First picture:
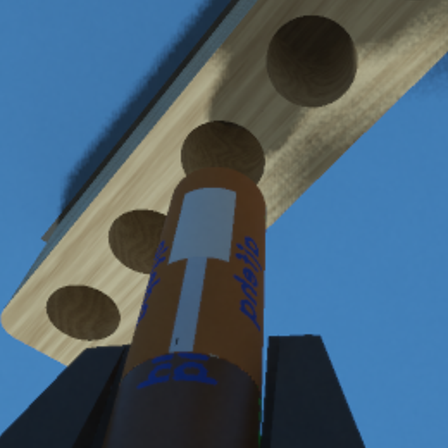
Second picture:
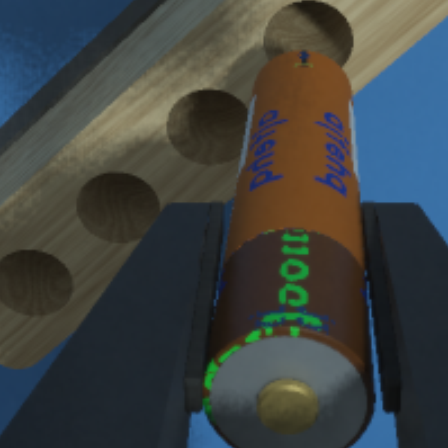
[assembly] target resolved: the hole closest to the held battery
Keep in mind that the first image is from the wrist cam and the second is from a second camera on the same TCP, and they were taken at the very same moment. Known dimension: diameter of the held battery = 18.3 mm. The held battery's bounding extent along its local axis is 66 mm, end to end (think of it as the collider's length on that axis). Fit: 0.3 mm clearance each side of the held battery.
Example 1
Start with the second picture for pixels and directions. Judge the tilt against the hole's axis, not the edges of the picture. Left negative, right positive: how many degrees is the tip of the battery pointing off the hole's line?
2°
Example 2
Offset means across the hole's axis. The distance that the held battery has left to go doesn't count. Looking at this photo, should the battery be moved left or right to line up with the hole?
It should be moved right.
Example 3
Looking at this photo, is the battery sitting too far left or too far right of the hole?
It's sitting too far left.
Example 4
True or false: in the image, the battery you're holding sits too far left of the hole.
True
